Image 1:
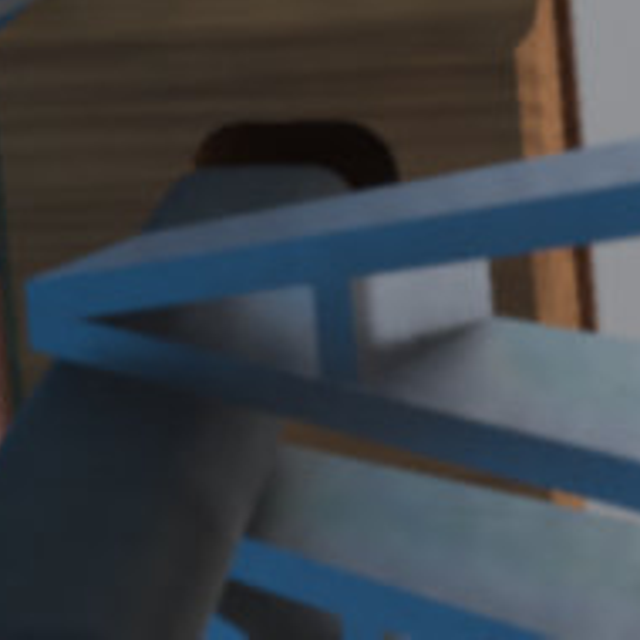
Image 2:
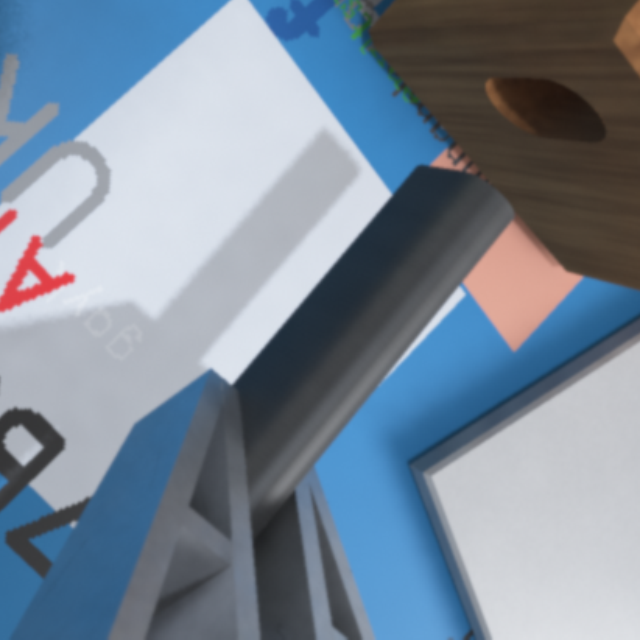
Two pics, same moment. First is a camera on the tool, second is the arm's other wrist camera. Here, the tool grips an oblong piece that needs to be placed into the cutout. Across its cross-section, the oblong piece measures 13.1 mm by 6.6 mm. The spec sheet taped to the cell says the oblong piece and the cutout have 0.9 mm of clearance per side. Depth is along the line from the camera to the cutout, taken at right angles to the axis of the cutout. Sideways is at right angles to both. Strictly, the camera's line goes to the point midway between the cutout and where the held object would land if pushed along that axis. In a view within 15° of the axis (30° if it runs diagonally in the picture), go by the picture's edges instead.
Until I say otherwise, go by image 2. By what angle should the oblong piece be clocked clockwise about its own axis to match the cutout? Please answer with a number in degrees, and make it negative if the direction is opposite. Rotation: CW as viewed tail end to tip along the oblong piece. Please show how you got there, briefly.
Across its tip, its midline runs from (442, 167) to (483, 215)
Matched to the cutout, that would run from (442, 167) to (483, 215)
So it's rolled about 0°
Answer: 0
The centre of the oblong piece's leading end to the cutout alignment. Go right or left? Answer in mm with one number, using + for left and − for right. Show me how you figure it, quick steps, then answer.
Tip at (463, 191), cutout at (543, 109)
Gap along the axis ≈ 11.2 mm
Pushed straight in, it lands at (535, 104)
Its miss has a component of 9.7 px left
Scale that way ≈ 10.78 px/mm
Offset = 9.7 / 10.78 = 0.9 mm
Answer: -0.9
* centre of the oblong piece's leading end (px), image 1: (260, 216)
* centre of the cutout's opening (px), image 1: (293, 179)
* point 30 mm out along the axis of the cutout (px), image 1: (221, 322)
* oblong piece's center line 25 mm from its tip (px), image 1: (192, 344)
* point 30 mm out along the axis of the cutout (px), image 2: (342, 355)
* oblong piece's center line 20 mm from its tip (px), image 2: (325, 358)
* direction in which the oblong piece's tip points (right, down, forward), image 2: [0.65, -0.73, 0.21]
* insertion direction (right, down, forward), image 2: [0.64, -0.74, 0.21]
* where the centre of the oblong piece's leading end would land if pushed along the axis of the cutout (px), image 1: (284, 169)
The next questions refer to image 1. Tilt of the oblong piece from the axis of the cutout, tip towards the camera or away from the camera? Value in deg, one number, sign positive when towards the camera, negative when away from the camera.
0
